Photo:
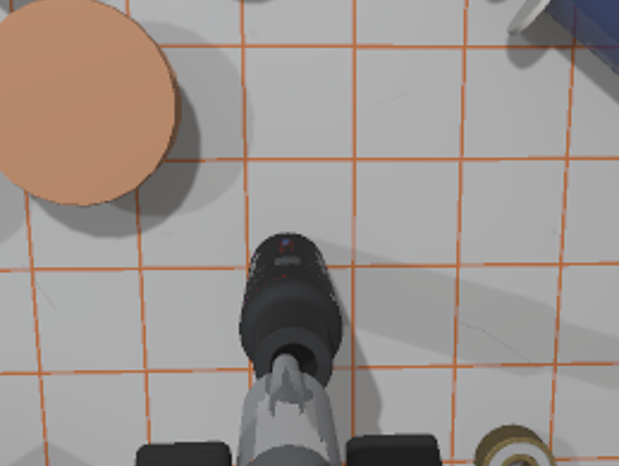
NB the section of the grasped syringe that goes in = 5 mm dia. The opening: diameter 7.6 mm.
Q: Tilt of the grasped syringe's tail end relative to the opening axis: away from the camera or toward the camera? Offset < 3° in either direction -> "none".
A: none
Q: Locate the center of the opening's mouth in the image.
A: [293, 366]
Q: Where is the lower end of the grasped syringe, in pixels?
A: [285, 366]
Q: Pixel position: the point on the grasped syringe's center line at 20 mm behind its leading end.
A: [286, 406]
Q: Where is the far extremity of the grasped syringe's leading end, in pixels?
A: [286, 378]
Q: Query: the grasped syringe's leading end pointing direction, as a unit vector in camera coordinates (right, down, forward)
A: [-0.06, -0.23, 0.97]
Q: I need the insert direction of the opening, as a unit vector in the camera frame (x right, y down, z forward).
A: [-0.06, -0.23, 0.97]
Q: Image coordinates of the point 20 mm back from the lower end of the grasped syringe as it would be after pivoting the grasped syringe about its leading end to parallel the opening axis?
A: [286, 406]
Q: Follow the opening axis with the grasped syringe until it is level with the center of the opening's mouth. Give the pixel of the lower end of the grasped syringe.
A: [285, 366]
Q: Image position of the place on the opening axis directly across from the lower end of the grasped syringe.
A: [293, 366]
